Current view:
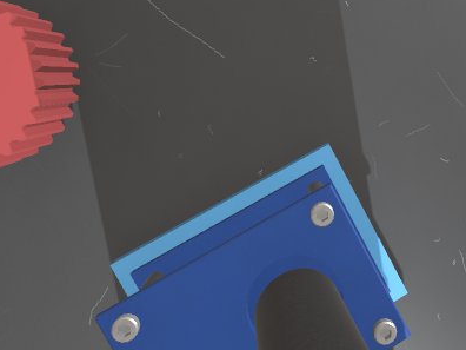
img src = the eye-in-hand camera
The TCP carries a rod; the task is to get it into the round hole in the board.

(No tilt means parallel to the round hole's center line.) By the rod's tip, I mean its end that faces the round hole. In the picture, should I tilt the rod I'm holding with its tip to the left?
No
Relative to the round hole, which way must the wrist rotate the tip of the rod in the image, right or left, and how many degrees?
Right, 8 degrees
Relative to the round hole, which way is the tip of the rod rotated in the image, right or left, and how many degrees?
Left, 8 degrees
